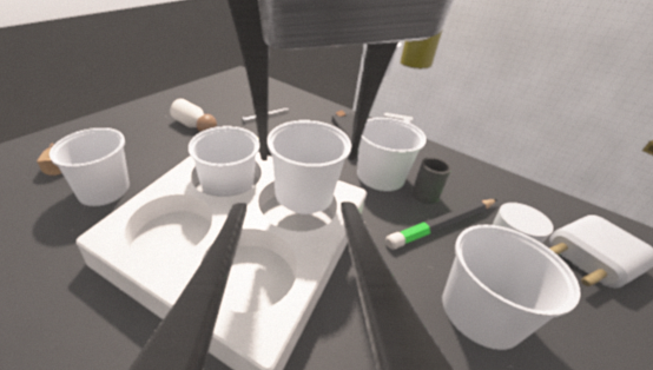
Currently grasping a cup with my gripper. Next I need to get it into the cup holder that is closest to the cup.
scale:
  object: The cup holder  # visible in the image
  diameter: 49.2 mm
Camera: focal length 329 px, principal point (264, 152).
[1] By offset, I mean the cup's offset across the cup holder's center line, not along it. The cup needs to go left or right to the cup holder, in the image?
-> Left
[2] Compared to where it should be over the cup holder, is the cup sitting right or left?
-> right
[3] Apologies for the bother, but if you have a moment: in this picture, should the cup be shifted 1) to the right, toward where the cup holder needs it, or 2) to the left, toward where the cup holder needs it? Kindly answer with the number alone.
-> 2
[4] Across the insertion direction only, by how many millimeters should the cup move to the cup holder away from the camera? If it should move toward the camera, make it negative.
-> -3.2 mm
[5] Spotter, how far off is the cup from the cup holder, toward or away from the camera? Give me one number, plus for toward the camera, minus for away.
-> -3.2 mm
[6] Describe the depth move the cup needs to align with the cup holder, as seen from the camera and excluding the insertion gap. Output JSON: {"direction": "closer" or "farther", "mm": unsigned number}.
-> {"direction": "closer", "mm": 3.2}
